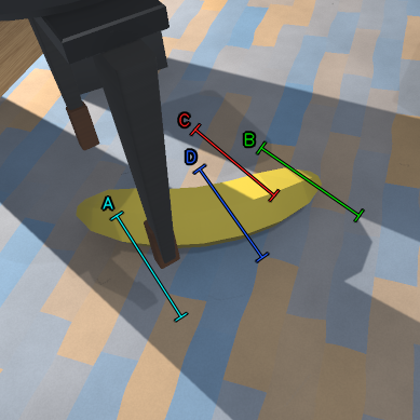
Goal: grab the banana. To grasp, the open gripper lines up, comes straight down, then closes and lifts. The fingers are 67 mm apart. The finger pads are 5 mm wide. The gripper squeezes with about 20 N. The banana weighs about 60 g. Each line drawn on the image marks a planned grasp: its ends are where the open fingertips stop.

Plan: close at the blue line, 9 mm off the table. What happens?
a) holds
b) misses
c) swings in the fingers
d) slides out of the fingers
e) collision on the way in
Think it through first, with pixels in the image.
Open fingertips: (199, 169) and (262, 257)
Way in: clear.
The fingers overlap it by 18 mm from their tips.
Width at the pads: 32 mm
Once gripped, the pads press on it about 5° from head-on.
Weight: about 60 g
Center of mass: (200, 210), 18 mm horizontally from the middle of where it's gripped
The pads can hold that.
Answer: a
